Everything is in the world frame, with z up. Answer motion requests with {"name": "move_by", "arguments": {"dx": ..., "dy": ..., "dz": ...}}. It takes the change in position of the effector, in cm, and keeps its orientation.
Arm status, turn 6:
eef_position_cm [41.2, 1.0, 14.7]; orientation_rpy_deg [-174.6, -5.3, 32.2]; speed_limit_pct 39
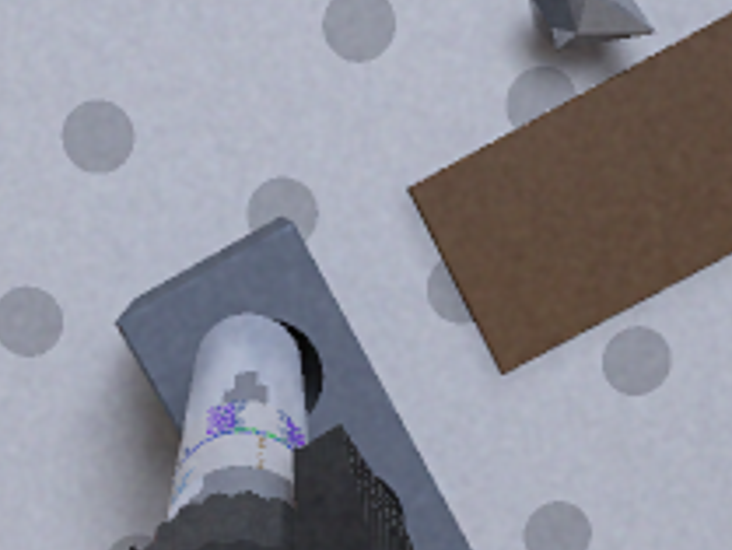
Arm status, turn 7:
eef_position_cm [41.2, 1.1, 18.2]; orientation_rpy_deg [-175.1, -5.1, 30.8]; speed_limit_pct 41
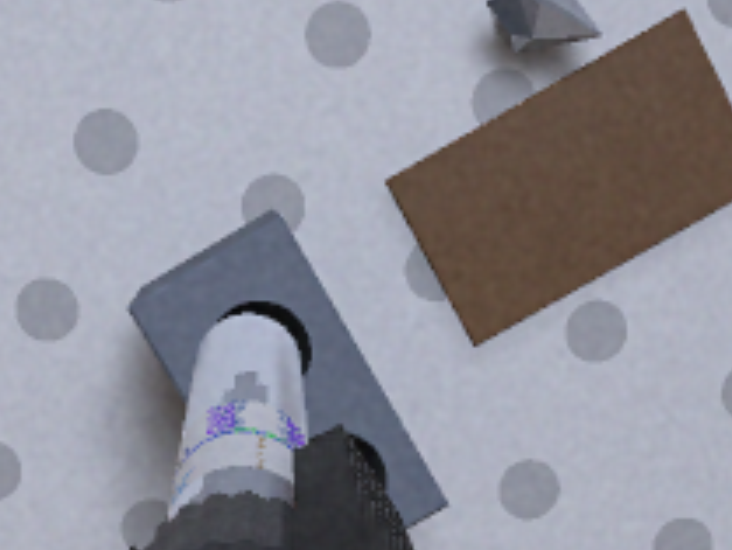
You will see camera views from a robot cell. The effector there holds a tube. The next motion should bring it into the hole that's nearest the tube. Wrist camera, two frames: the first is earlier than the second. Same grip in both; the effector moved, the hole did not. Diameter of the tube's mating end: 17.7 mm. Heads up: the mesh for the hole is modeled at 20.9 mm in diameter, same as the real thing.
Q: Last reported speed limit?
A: 41%

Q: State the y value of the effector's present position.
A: 1.1

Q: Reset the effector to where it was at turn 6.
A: {"name": "move_by", "arguments": {"dx": 0.0, "dy": -0.1, "dz": -3.5}}

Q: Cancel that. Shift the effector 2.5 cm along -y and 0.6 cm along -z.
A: {"name": "move_by", "arguments": {"dx": 0.0, "dy": -2.5, "dz": -0.6}}
